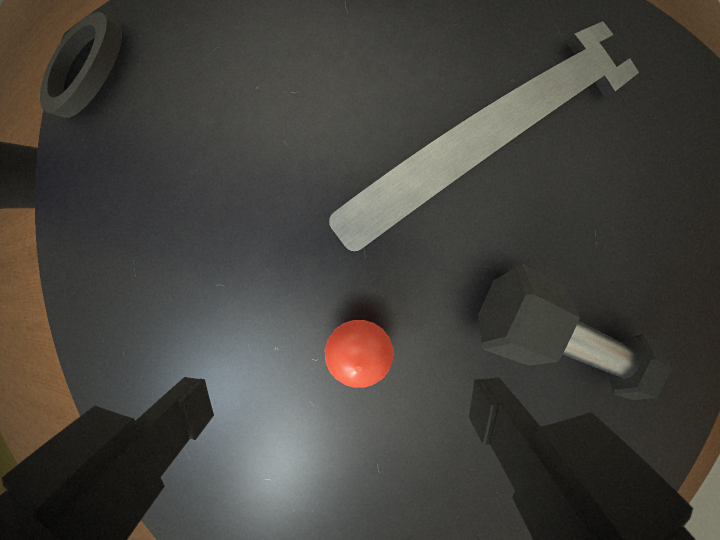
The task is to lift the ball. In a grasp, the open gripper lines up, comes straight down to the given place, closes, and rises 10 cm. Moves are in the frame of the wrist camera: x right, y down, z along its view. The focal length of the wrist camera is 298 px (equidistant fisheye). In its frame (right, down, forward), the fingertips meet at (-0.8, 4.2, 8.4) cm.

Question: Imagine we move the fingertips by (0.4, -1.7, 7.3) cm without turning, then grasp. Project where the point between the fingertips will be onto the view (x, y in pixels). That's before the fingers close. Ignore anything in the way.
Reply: (354, 316)

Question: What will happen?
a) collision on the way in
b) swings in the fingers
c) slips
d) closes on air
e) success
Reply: c
